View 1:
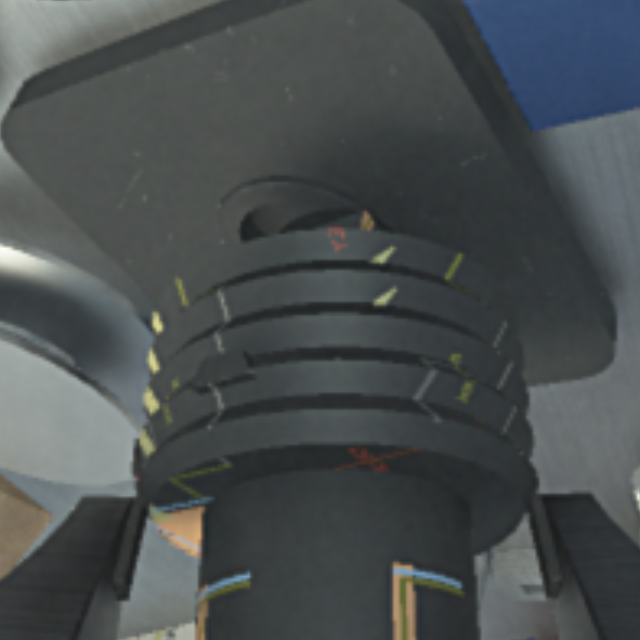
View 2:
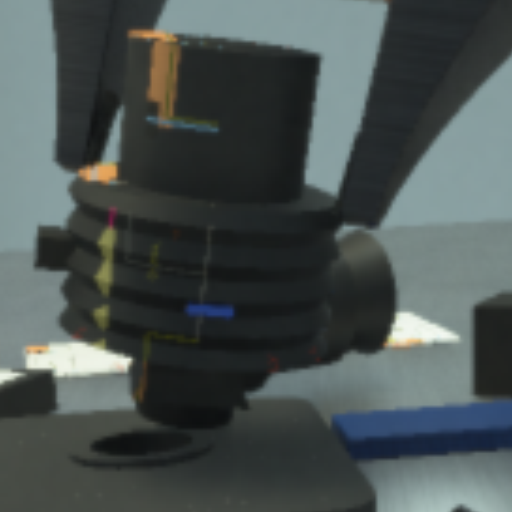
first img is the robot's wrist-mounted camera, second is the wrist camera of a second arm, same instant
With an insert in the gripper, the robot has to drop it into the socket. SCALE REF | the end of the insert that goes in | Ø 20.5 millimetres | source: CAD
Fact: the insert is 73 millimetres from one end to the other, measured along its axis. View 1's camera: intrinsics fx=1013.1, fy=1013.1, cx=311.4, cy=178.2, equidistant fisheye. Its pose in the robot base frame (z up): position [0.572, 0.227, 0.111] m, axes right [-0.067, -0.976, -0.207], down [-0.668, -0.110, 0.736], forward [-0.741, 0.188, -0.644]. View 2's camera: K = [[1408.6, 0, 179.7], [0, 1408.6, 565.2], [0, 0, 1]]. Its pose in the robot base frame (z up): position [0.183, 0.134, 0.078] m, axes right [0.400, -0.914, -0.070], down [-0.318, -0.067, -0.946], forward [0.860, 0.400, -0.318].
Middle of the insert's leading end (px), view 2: [183, 414]
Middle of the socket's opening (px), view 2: [141, 442]
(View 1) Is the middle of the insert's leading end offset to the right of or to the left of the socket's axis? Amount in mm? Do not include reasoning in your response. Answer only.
5.8 mm right
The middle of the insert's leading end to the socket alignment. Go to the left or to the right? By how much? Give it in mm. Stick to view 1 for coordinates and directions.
5.8 mm left
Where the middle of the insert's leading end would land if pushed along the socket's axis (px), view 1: [341, 225]
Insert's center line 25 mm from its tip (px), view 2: [197, 295]
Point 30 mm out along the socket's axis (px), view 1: [258, 396]
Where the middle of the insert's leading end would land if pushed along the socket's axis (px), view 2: [185, 436]
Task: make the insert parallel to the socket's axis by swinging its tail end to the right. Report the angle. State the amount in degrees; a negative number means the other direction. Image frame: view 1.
-11
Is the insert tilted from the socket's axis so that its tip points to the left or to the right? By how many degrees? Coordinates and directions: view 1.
11 degrees left
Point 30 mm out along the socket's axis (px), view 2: [129, 296]
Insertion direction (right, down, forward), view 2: [0.07, 0.95, 0.32]
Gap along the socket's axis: 4.8 mm
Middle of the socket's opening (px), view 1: [300, 243]
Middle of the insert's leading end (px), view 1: [335, 248]
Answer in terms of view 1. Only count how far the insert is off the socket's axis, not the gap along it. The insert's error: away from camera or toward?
Toward the camera.
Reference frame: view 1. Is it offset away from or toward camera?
Toward
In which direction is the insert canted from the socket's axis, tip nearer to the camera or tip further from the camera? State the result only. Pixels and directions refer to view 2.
Further
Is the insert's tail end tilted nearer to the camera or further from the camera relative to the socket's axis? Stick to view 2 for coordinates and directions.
Nearer
